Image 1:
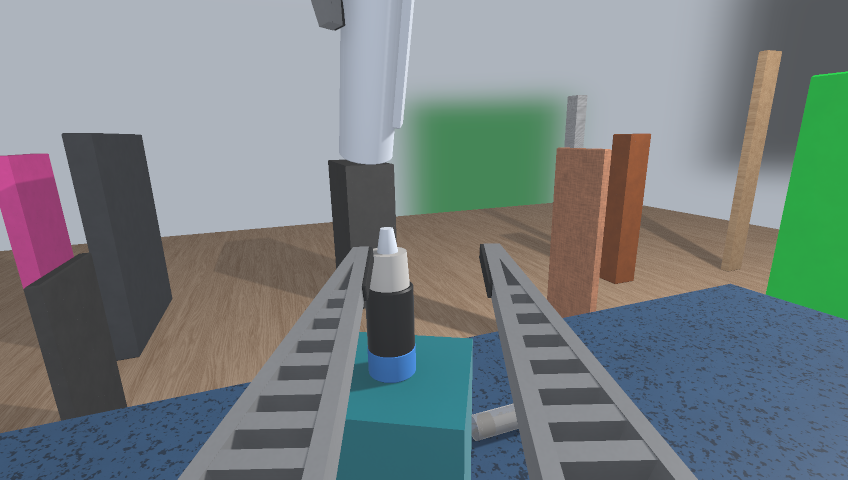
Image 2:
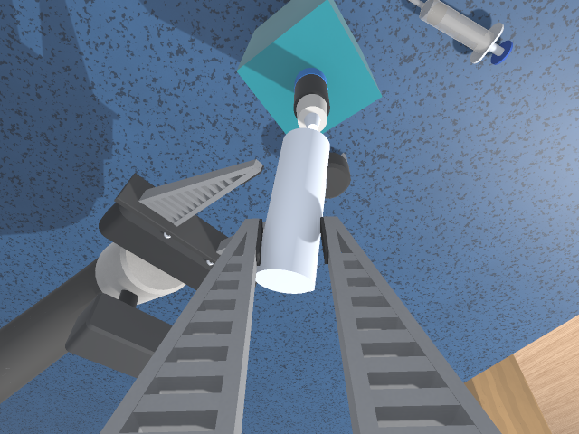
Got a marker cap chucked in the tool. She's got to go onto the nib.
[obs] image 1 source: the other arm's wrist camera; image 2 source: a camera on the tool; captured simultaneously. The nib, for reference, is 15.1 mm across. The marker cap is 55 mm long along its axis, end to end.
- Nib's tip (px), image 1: [386, 228]
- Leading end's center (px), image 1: [365, 154]
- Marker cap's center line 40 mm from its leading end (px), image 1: [372, 21]
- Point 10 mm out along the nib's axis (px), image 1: [385, 200]
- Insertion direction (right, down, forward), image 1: [0.02, 0.97, 0.26]
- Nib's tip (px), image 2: [312, 128]
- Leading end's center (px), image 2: [306, 145]
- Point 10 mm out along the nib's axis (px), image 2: [313, 139]
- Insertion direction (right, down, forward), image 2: [0.03, -0.64, 0.77]
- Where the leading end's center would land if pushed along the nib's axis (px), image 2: [305, 116]
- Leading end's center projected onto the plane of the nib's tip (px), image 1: [369, 227]
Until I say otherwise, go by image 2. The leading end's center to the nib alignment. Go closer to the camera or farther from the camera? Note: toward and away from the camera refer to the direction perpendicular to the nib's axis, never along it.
Farther
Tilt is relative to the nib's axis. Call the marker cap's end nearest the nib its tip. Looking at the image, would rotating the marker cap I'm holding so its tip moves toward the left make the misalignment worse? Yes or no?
No
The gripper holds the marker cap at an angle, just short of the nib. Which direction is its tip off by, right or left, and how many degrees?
Right, 8 degrees
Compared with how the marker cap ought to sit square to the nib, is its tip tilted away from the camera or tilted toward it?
Toward it
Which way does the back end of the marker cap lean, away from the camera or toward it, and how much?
Away from the camera, 18 degrees.
